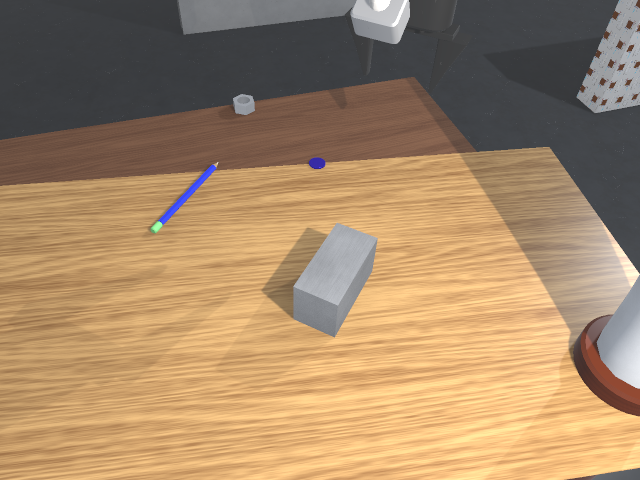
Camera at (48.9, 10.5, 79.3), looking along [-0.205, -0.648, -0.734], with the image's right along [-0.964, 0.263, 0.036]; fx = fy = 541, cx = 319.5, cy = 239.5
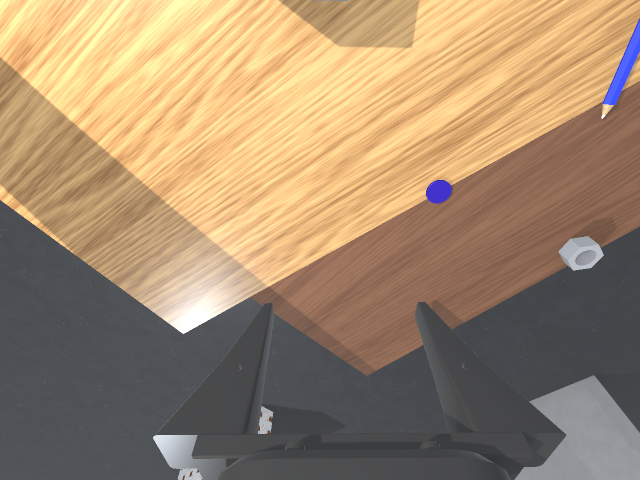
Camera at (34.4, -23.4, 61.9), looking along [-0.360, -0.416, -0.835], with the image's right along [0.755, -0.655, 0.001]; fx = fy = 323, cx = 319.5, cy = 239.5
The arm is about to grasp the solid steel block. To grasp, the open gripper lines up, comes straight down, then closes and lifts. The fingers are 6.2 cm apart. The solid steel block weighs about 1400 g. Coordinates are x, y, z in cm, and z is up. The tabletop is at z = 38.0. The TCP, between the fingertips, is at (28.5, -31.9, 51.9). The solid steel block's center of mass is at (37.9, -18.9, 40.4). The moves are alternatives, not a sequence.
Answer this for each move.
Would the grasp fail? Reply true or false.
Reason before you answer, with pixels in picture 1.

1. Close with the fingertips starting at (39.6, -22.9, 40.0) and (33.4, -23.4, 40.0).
Open fingertips: (307, 253) and (365, 238)
Their height above the table: 2.0 cm
Way in: clear.
The fingers overlap it by 2.9 cm from their tips.
They meet a corner or a slope.
That's too steep for friction to hold.
Answer: true

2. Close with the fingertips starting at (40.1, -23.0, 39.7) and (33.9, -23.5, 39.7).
Open fingertips: (302, 254) and (360, 239)
Their height above the table: 1.7 cm
Way in: clear.
The fingers overlap it by 3.1 cm from their tips.
They meet a corner or a slope.
That's too steep for friction to hold.
Answer: true

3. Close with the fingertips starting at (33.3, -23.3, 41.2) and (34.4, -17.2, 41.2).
Open fingertips: (368, 230) and (378, 279)
Their height above the table: 3.2 cm
Way in: clear.
The fingers overlap it by 1.6 cm from their tips.
They meet a corner or a slope.
That's too steep for friction to hold.
Answer: true
